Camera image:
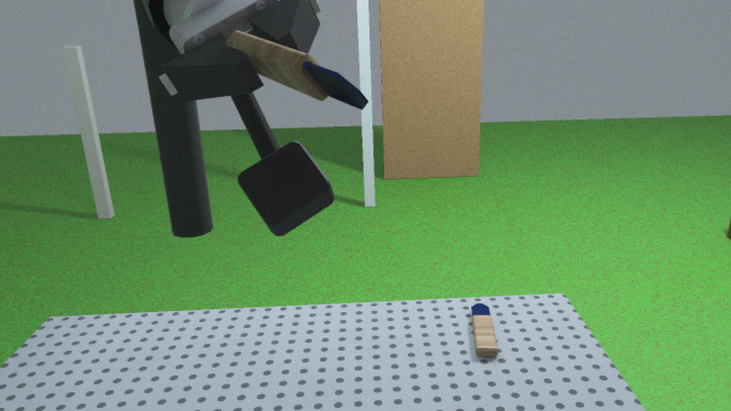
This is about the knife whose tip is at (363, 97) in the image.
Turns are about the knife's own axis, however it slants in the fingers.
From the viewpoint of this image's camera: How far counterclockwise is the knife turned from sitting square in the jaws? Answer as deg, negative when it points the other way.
14.6
